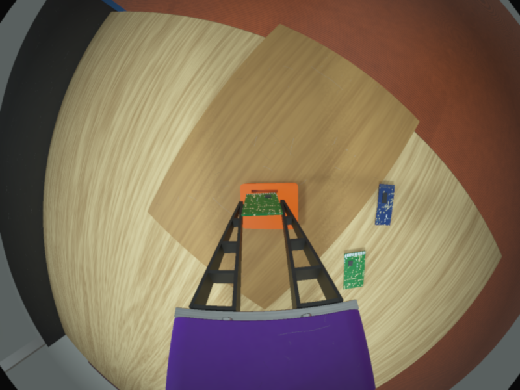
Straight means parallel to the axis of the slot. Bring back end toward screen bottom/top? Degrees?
Toward screen top, 8°
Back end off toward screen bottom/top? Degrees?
Toward screen bottom, 8°
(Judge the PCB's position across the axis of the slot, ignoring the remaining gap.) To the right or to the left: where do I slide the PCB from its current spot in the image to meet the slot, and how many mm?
To the left, 2.3 mm
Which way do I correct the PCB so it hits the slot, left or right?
left
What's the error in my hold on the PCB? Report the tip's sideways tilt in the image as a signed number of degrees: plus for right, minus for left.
-10°
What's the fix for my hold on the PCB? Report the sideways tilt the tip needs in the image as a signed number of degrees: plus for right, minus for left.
10°
